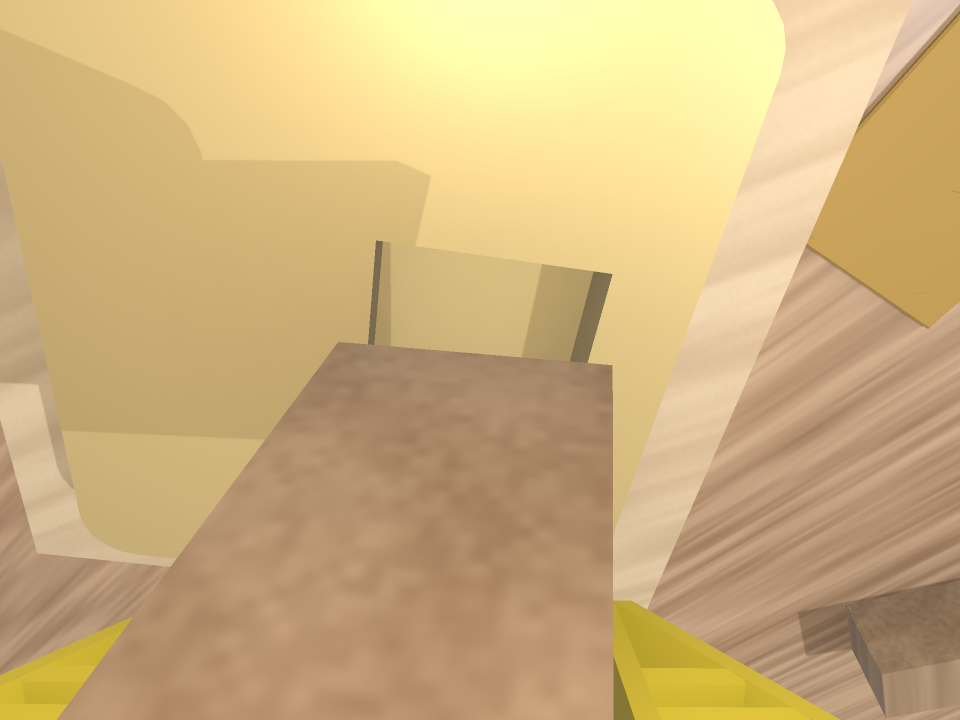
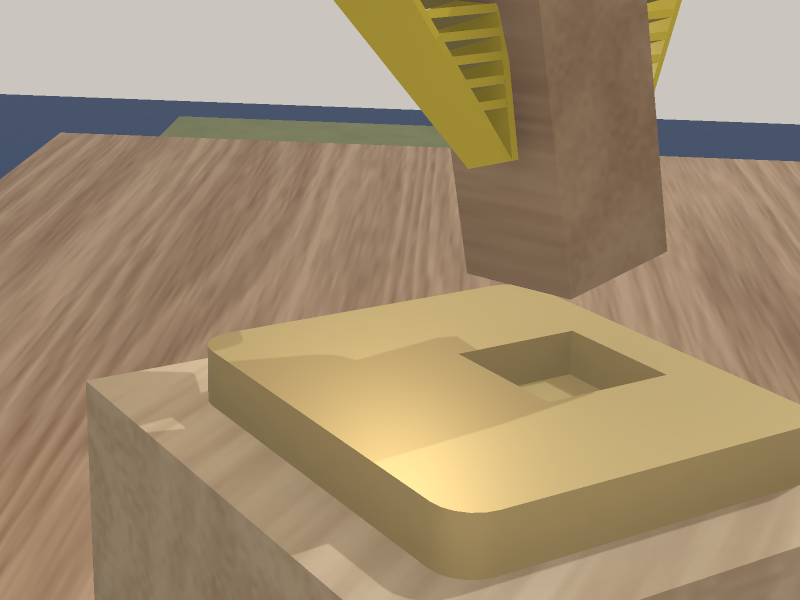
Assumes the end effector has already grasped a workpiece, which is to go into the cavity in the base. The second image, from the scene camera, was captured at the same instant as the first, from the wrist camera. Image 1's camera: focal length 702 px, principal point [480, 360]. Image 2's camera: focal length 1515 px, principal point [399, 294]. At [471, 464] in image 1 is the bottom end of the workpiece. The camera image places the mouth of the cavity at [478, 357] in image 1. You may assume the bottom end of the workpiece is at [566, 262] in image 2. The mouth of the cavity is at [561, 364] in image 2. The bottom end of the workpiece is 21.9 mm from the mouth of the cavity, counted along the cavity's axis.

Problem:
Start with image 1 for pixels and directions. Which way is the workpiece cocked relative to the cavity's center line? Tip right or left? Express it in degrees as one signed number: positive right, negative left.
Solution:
9
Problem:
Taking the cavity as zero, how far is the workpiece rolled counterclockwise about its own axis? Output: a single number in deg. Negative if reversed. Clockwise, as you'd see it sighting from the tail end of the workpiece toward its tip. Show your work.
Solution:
Across its tip, its midline runs from [349, 451] to [599, 477]
Matched to the cavity, that would run from [349, 436] to [596, 492]
So it's rolled about 9° counterclockwise
Answer: 9
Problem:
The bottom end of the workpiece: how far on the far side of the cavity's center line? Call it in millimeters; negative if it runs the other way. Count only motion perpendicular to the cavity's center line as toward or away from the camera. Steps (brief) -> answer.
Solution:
Image 1: tip at [471, 464], cavity at [478, 357]
Image 2: tip at [566, 262], cavity at [561, 364]
Let g be the gap along the axis, d the offset away from image 1's camera, and s the offset to the right in image 1
s ≈ -0.6 mm
In image 1 it looks 12.0 mm out along the axis: 0.54 g + 0.84 d = 12.0
In image 2 it looks 20.4 mm out along the axis: 0.94 g - 0.24 d + 0.26 s = 20.4
Solving: g = 21.9 mm, d = 0.2 mm
Answer: 0.2
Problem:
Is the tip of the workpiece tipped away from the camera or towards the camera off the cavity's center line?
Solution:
Away
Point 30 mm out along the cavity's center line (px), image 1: [476, 515]
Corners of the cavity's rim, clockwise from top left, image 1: [375, 240], [612, 273], [562, 453], [361, 429]
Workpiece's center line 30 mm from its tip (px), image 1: [402, 705]
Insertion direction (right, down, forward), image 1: [0.00, -0.54, 0.84]
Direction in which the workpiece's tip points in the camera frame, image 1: [0.16, -0.47, 0.86]
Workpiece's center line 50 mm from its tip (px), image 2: [540, 16]
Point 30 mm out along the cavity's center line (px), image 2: [570, 223]
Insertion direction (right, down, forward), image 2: [-0.03, 0.95, 0.31]
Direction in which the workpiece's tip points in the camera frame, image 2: [0.14, 0.92, 0.36]
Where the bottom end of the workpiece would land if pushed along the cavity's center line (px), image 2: [559, 365]
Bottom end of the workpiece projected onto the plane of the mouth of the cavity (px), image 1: [473, 358]
